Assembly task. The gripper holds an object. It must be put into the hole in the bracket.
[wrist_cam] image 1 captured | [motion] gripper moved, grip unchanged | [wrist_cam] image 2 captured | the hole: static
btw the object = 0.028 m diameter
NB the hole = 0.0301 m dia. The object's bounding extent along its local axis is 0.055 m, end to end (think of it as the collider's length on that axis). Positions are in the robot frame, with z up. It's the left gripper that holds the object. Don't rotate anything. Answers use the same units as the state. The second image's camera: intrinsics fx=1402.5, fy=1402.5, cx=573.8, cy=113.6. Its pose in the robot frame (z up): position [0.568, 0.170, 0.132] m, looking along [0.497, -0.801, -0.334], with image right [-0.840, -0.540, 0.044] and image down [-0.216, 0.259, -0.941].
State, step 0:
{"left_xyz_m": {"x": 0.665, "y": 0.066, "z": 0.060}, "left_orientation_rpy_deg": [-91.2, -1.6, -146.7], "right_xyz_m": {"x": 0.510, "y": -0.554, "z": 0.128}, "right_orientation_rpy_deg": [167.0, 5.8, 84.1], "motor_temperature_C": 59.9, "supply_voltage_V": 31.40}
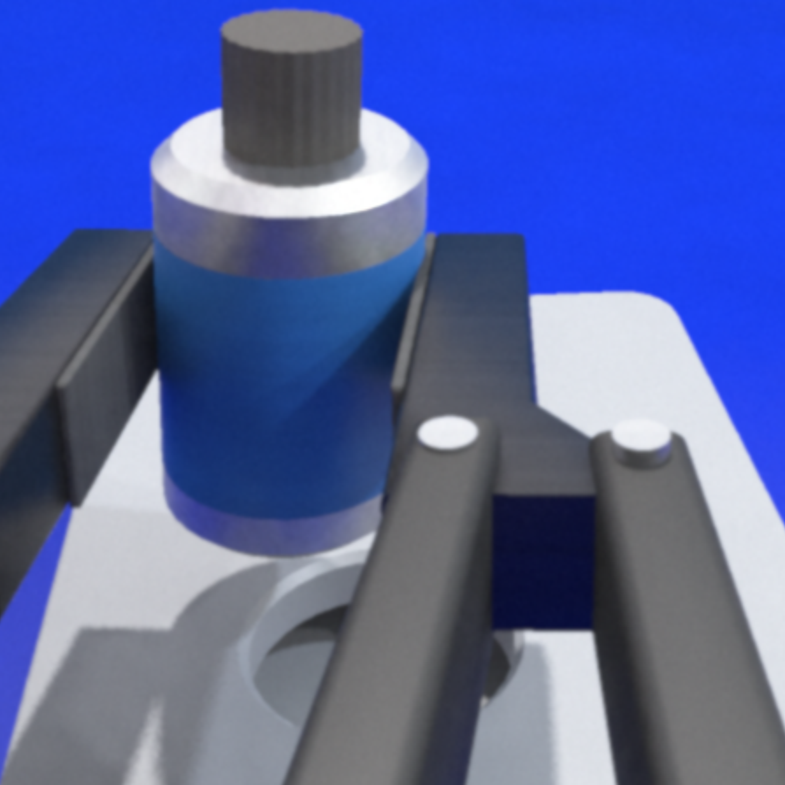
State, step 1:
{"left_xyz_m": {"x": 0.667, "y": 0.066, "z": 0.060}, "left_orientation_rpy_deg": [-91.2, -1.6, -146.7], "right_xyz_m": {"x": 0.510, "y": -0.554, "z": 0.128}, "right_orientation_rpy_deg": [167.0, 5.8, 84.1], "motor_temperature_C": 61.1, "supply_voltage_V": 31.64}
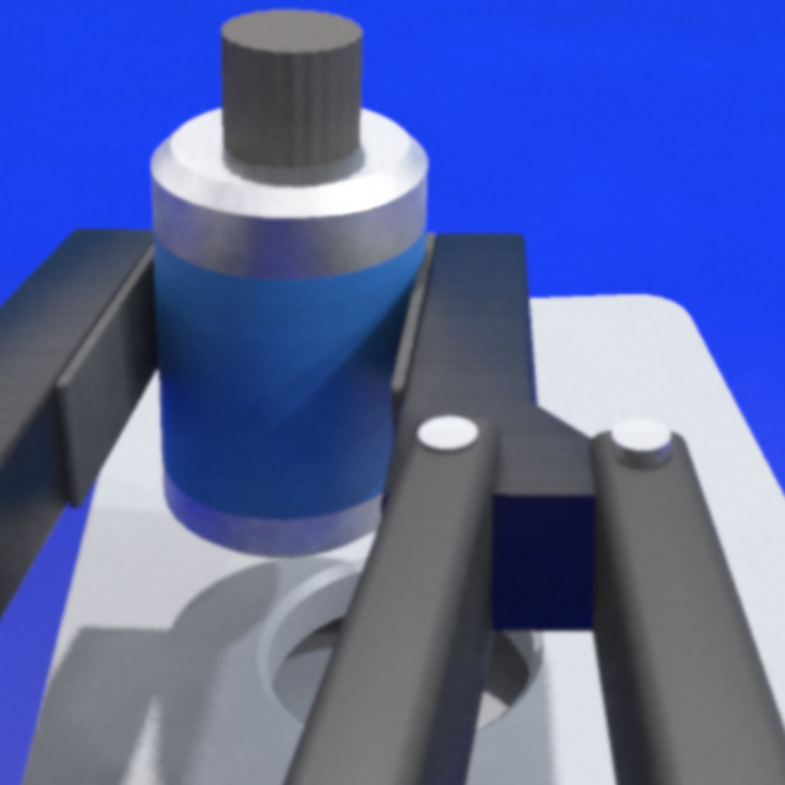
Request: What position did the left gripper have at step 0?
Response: {"x": 0.665, "y": 0.066, "z": 0.060}
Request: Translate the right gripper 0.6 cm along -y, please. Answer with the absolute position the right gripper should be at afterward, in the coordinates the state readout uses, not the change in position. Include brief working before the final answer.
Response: Now at {"x": 0.510, "y": -0.554, "z": 0.128}
Move by {"x": 0.000, "y": -0.006, "z": 0.000}
x: 0.510 + 0.000 = 0.510
y: -0.554 - 0.006 = -0.560
z: 0.128 + 0.000 = 0.128
Answer: {"x": 0.510, "y": -0.560, "z": 0.128}
